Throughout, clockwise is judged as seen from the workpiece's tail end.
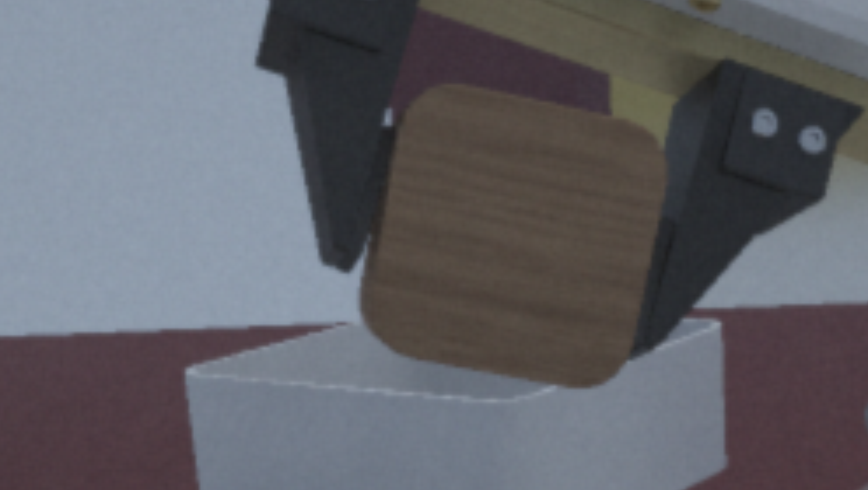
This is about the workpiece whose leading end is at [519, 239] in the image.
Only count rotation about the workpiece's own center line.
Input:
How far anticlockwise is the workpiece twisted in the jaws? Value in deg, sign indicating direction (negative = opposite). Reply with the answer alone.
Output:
-6
